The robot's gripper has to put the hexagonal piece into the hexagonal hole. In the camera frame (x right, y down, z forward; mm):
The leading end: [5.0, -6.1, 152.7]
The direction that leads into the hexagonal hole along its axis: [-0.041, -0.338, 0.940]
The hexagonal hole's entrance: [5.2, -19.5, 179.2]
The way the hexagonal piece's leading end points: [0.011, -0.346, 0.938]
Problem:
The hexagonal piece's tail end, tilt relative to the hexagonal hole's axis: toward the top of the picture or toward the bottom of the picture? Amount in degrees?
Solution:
Down, 1°

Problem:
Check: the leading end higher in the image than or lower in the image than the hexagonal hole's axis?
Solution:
Lower

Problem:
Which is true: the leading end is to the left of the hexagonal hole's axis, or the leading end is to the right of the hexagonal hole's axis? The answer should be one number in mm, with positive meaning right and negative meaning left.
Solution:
-1.4

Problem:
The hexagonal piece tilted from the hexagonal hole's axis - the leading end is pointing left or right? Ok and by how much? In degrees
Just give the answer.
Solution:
Right, 3°
